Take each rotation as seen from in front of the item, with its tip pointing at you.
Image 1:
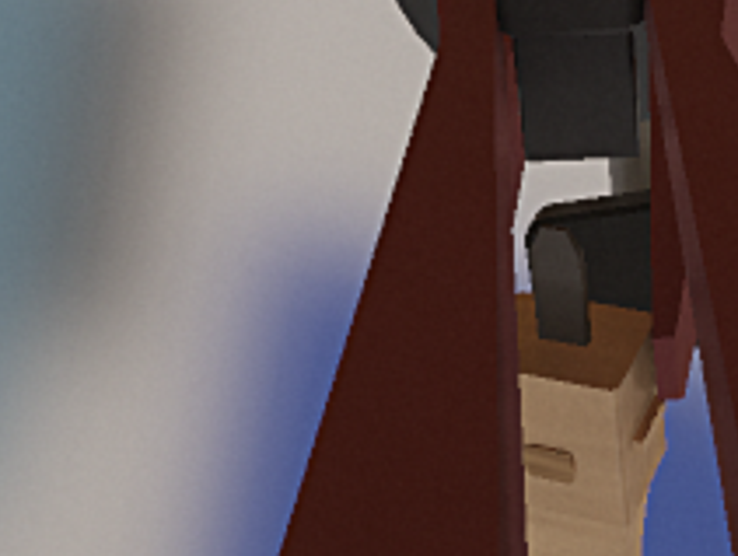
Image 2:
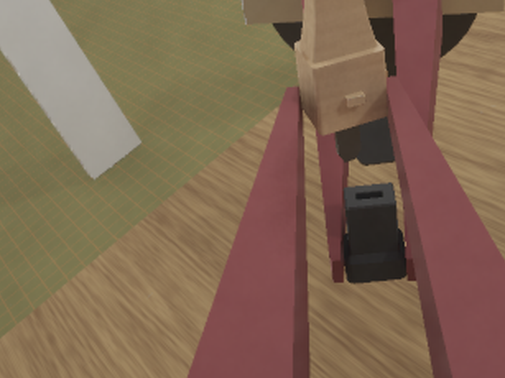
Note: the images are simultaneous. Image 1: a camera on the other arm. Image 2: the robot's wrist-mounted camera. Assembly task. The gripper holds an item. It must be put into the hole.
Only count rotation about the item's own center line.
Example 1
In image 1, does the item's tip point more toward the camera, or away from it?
toward
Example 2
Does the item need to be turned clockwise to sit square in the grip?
no
